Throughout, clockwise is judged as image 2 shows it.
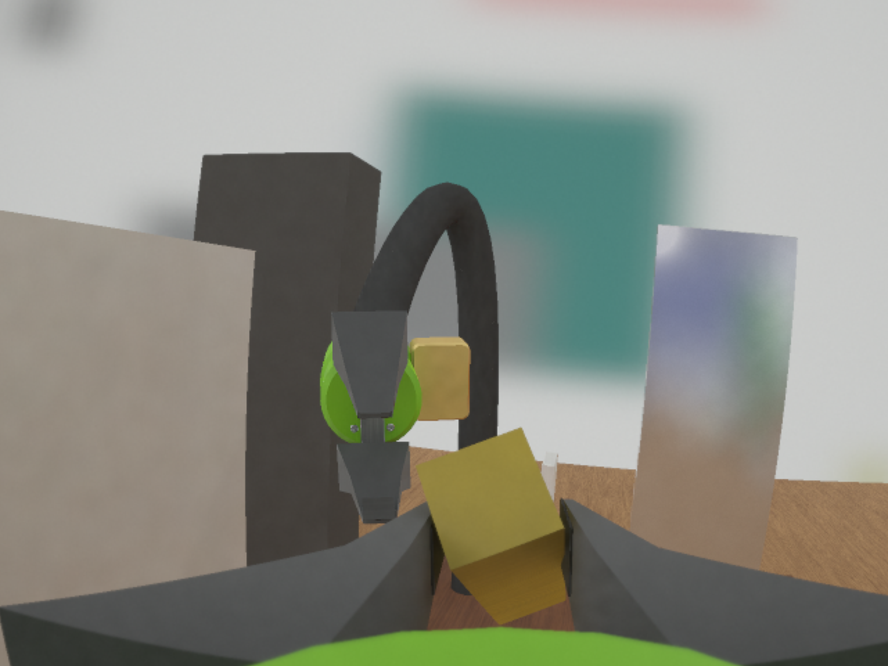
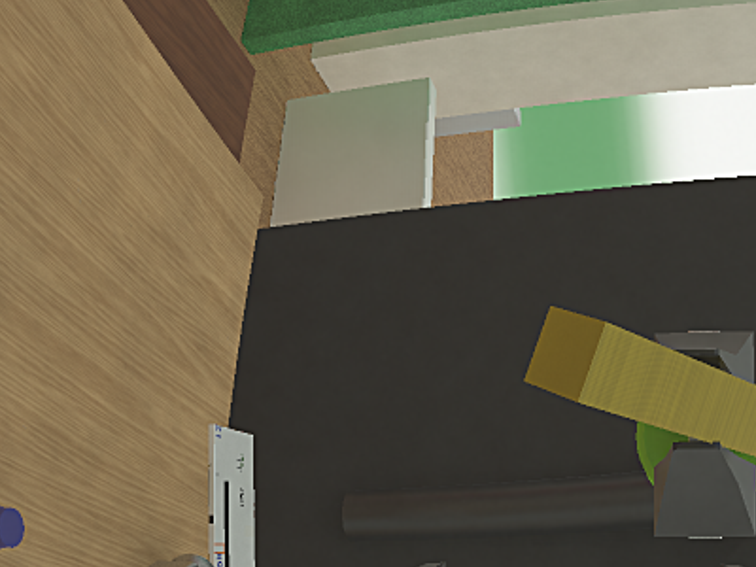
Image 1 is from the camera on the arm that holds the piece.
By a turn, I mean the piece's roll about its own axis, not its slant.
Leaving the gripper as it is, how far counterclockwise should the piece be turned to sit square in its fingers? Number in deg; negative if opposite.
20
